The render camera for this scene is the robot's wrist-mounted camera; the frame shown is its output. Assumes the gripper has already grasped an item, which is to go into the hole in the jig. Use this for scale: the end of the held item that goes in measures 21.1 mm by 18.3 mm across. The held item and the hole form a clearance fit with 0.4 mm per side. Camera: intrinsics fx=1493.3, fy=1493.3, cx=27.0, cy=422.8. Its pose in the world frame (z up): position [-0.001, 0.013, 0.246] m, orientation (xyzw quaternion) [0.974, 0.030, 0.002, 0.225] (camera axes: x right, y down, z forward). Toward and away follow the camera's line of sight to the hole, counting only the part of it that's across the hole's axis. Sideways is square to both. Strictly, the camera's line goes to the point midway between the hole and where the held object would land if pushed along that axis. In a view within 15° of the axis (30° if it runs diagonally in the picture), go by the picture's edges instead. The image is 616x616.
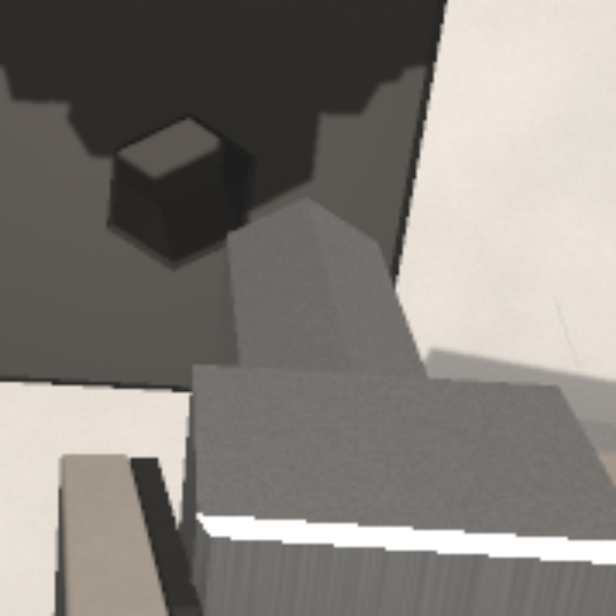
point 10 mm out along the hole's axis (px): [187, 215]
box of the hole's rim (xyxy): [113, 123, 249, 261]
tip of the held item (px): [297, 279]

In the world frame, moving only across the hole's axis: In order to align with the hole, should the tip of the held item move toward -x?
yes

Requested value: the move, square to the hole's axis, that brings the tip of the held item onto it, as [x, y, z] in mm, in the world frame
[-11.2, -1.2, 0.0]

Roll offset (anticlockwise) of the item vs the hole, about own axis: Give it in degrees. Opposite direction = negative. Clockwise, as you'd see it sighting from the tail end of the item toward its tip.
2

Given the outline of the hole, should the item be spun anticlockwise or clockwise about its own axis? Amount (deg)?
clockwise, 2°
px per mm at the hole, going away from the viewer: 6.6
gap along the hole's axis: 36.6 mm

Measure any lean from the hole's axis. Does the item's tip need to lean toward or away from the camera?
It needs to lean toward the camera.

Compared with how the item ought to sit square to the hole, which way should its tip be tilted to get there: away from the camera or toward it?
Toward it
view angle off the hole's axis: 18°
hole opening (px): [181, 193]

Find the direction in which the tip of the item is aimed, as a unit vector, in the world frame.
[0.08, 0.00, -1.00]
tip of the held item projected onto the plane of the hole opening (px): [258, 190]
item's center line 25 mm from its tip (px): [314, 358]
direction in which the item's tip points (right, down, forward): [0.09, -0.43, 0.90]

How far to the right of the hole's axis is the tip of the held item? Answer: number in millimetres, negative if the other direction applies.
10.7

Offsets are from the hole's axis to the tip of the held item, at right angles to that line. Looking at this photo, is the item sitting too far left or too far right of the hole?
It's sitting too far right.

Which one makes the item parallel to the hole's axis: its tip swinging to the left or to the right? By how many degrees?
left, 4°
